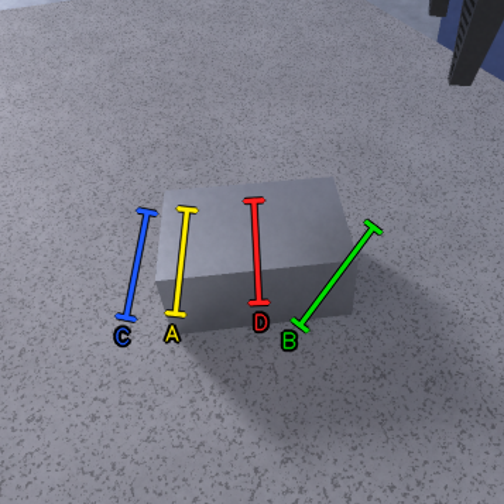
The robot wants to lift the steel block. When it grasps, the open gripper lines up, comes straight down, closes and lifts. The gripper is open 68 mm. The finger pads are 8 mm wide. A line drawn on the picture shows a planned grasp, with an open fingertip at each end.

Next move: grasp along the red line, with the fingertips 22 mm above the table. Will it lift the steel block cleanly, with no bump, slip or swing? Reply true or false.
true
